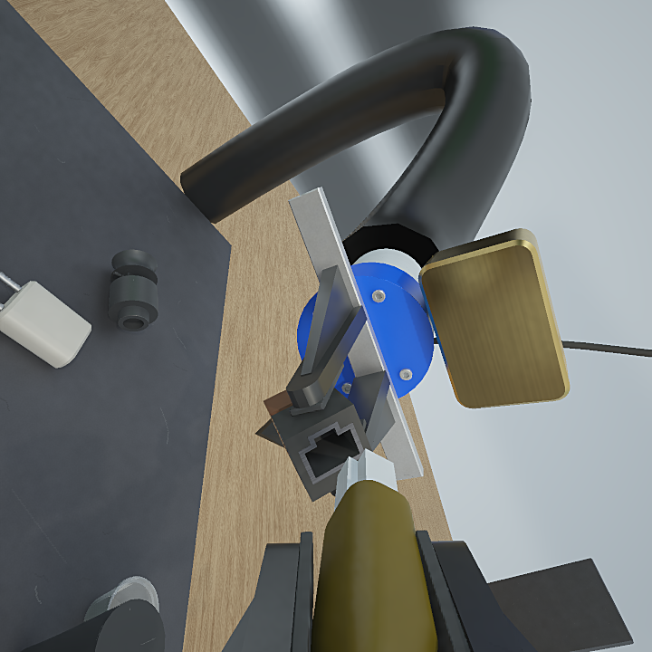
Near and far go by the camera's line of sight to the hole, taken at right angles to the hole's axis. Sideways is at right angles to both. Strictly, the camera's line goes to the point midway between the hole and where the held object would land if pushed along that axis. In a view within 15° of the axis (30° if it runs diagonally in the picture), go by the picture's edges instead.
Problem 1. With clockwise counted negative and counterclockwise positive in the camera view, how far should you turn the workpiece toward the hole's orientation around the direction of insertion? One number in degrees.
-41°
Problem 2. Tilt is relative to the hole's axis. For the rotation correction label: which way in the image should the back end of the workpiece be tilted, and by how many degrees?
Right, 19°
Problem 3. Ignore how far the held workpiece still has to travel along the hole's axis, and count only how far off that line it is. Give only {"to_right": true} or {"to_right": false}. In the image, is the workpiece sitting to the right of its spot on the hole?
{"to_right": true}
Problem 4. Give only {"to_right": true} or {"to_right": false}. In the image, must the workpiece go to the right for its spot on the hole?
{"to_right": false}
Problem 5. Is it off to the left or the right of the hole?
right
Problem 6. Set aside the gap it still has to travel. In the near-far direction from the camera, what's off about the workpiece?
It's too far from the camera.
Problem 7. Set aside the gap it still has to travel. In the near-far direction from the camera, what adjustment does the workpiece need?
Move it nearer the camera.
